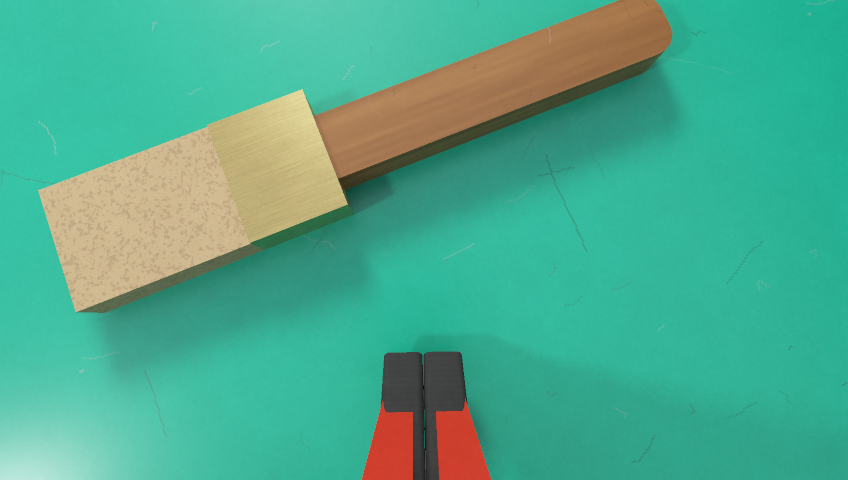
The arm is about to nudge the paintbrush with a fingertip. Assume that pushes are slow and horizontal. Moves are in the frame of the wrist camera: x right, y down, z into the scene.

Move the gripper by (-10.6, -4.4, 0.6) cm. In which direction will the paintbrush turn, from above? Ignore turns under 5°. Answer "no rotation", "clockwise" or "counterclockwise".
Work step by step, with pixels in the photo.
The push goes from (423, 370) to (20, 198).
In the photo, it goes mostly left.
The center of mass is at (337, 150).
The push's line passes below the center of mass.
Pushing left, below the center of mass, turns it clockwise.
Answer: clockwise
